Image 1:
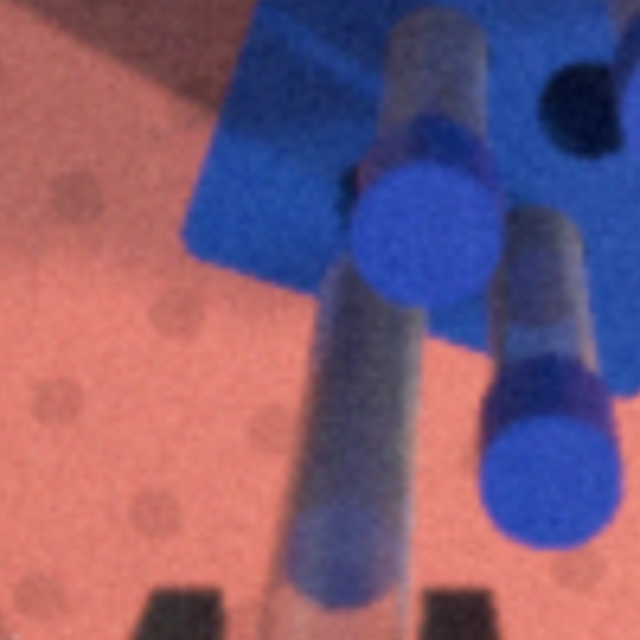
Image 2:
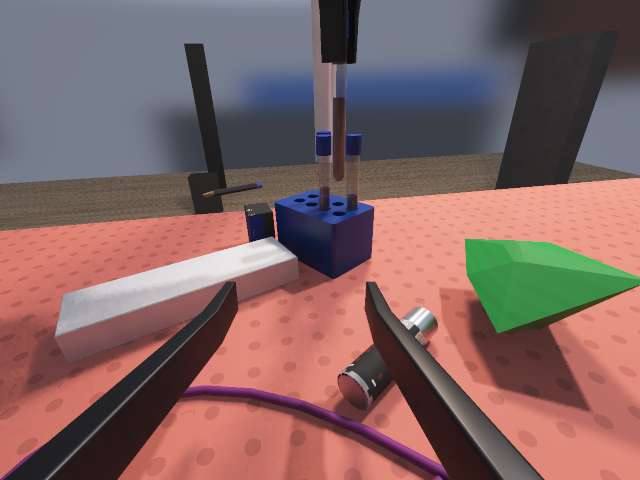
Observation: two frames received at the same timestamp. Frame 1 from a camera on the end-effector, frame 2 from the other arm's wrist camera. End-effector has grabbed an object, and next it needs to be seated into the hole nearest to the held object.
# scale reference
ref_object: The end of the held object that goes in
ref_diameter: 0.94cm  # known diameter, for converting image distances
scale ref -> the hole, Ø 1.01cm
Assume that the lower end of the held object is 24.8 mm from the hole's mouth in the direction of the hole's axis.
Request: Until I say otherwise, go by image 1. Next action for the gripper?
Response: It's lined up and straight, so push it straight in.
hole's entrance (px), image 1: (384, 203)
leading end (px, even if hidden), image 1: (374, 283)
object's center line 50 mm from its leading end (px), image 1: (346, 521)
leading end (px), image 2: (338, 181)
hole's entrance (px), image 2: (338, 213)
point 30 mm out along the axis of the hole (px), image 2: (339, 174)
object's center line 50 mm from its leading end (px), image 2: (338, 107)
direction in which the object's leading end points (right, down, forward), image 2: [0.03, 0.90, 0.44]
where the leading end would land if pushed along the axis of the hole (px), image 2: (338, 213)
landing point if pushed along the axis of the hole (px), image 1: (384, 200)
